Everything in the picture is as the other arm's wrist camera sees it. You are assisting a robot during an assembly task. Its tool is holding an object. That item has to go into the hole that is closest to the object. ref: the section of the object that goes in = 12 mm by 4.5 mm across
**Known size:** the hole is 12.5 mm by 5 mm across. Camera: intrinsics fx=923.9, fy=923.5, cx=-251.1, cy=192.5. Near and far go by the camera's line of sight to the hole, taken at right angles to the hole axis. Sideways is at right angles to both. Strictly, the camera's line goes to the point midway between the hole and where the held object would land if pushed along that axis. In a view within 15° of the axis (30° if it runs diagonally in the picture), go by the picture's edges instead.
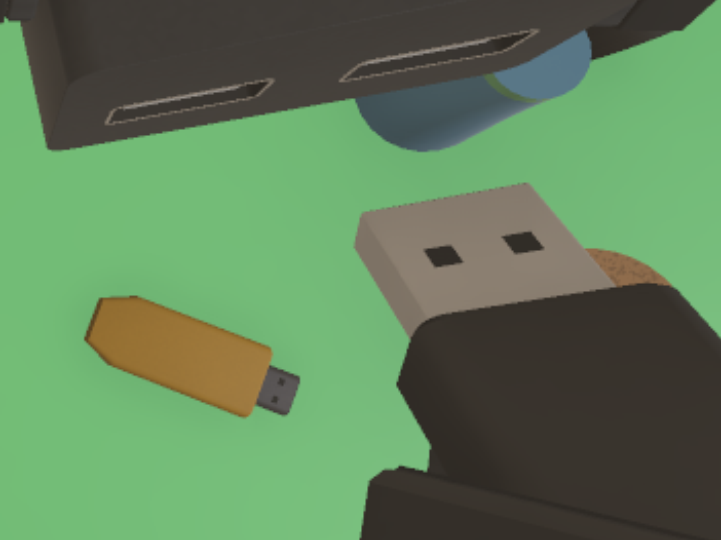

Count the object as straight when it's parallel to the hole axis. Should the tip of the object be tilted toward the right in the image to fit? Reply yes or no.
yes
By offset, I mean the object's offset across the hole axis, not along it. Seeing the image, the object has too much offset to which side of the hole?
The left
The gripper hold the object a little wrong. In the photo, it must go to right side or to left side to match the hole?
Right side
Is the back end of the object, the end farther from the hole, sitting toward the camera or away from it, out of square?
Toward the camera
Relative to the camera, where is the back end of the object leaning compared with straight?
Toward the camera
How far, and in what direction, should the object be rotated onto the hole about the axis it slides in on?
2 degrees clockwise
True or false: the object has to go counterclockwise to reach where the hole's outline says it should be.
False.
